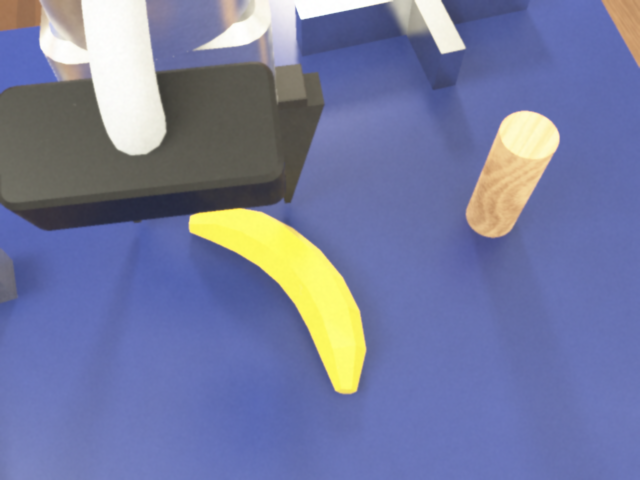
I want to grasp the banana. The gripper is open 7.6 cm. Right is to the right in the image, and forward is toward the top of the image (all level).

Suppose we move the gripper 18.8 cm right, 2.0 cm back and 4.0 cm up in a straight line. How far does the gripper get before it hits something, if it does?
About 3.4 cm
